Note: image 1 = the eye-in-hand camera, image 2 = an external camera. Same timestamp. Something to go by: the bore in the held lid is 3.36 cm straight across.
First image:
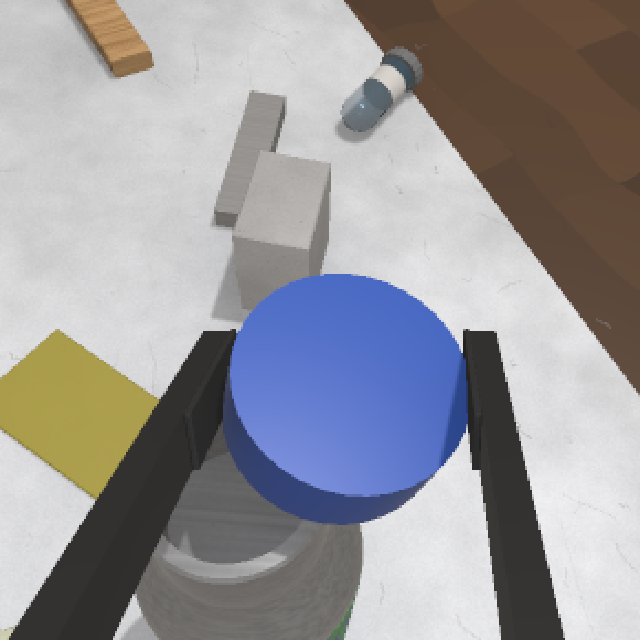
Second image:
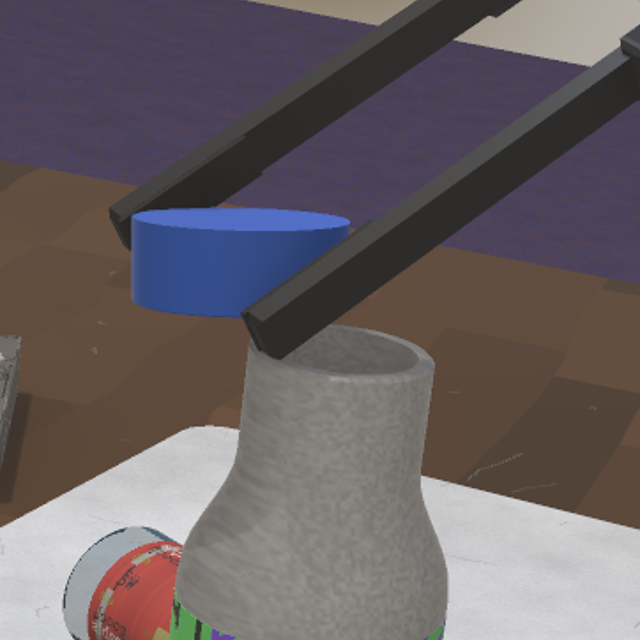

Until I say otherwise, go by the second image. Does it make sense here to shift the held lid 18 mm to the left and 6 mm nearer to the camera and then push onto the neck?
Not yet. That move goes the wrong way. Tilt the held lid's top 5.8° to the right and 8.0° nearer to the camera, pivoting on its bottom. Move the held lid 18 mm to the right and 6 mm nearer to the camera. Then slide it straight on.
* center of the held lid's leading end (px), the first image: [336, 415]
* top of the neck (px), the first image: [232, 482]
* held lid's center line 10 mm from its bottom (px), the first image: [349, 389]
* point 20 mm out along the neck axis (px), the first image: [219, 432]
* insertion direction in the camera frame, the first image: [-0.13, 0.49, 0.86]
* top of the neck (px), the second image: [343, 350]
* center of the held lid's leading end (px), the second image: [241, 302]
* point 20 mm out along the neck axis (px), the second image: [356, 239]
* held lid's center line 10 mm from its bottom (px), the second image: [242, 245]
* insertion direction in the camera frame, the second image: [-0.18, 0.94, 0.29]
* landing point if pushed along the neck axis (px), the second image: [239, 327]
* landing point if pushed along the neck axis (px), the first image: [335, 426]
